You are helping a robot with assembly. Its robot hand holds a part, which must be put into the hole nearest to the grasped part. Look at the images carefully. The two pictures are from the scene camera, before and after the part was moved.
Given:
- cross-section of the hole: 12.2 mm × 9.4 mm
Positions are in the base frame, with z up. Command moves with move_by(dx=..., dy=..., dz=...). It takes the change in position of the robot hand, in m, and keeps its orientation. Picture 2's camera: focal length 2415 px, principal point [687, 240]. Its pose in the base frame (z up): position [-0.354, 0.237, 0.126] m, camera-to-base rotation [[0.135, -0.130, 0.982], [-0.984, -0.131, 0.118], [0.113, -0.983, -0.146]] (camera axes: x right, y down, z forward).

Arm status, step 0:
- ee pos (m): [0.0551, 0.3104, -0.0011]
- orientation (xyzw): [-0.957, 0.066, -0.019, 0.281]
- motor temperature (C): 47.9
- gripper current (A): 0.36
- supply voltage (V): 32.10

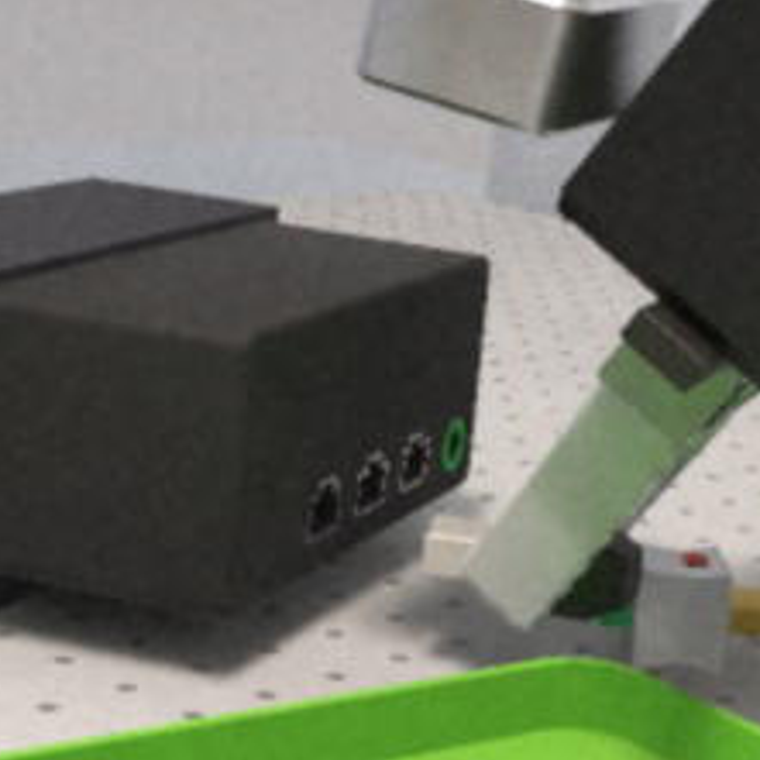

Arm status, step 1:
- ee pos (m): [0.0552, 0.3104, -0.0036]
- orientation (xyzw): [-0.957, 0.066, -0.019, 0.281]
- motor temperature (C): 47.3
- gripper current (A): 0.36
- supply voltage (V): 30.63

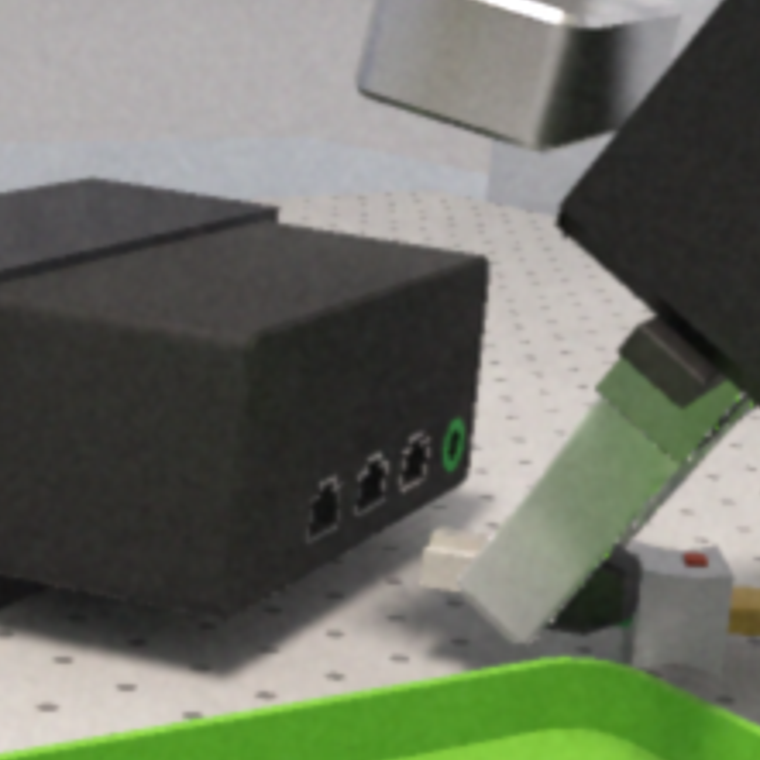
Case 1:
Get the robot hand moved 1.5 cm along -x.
move_by(dx=-0.0150, dy=0.0000, dz=0.0000)
